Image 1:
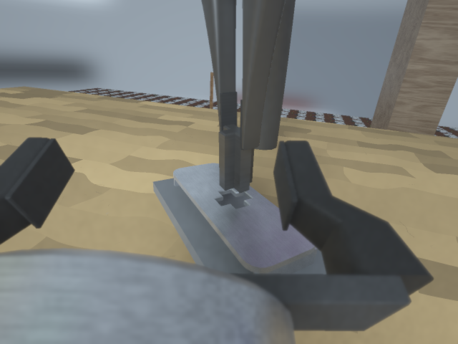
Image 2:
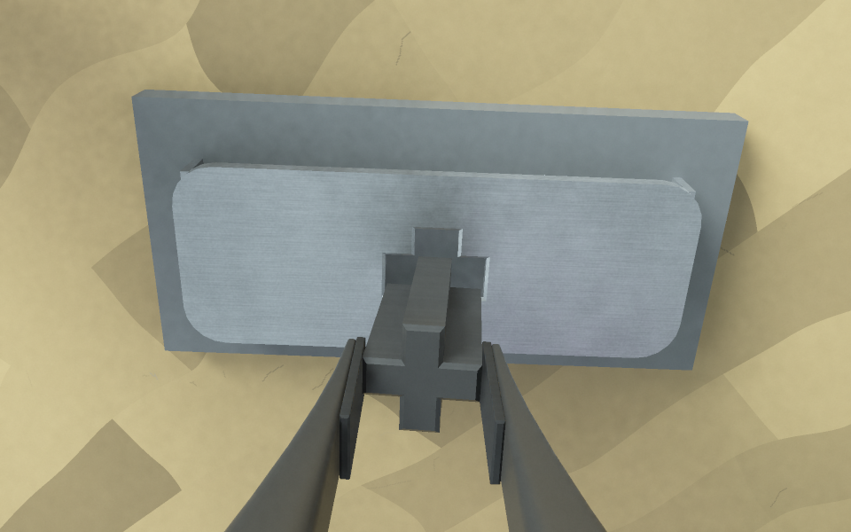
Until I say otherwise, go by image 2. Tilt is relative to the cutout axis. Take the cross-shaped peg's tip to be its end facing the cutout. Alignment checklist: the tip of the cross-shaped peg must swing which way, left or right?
left

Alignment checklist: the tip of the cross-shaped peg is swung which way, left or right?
right

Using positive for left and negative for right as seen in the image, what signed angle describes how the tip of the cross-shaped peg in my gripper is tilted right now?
-3°

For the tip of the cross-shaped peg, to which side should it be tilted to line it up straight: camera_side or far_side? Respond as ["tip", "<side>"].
["tip", "camera_side"]

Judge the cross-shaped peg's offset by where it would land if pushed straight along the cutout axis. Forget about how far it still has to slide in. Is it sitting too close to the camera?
No

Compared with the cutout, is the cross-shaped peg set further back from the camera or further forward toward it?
Further back

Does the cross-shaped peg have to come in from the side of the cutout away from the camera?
Yes
